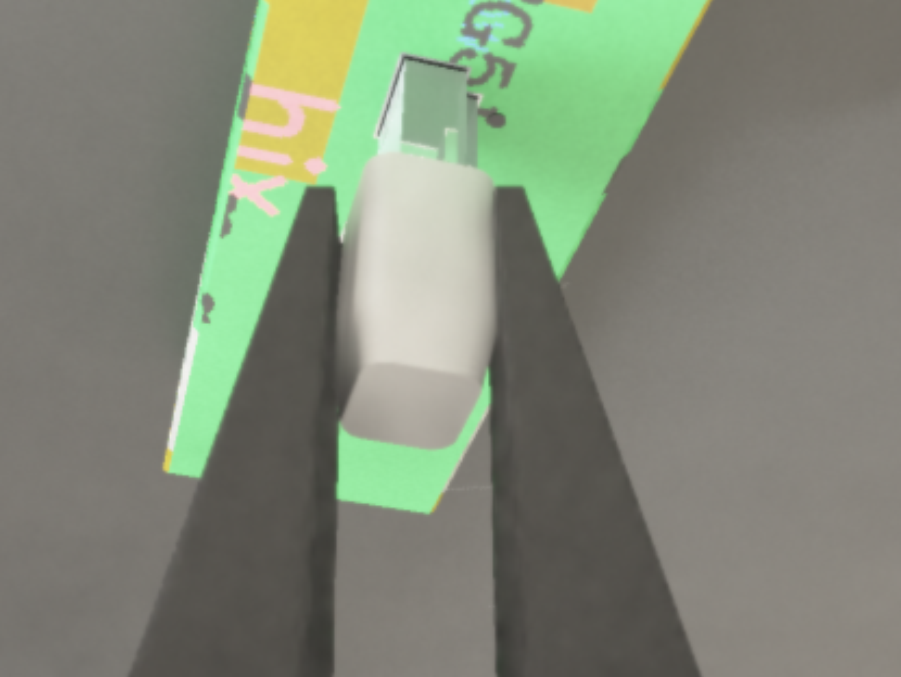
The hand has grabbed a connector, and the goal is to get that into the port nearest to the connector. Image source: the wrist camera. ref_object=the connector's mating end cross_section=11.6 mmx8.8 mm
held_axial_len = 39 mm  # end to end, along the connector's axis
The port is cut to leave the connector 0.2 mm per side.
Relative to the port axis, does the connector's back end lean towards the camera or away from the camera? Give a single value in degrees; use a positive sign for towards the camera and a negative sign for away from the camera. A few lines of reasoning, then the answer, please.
If it were straight, the connector would be seen about 42° from end-on
It's seen about 42° from end-on
Its back end leans 42 - 42 = 0°
=> 0
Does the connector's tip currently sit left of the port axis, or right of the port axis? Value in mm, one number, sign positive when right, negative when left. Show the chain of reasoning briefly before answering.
Tip at (421, 104), port at (421, 103)
Gap along the axis ≈ 0.2 mm
Pushed straight in, it lands at (421, 103)
Its miss has a component of 0.6 px right
Scale that way ≈ 9.34 px/mm
Offset = 0.6 / 9.34 = 0.1 mm
=> 0.1
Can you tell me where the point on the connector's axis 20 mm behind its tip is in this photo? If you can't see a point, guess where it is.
(416, 244)
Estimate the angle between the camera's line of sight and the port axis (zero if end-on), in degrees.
42
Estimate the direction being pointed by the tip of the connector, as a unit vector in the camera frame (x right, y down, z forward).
[0.03, -0.75, 0.66]
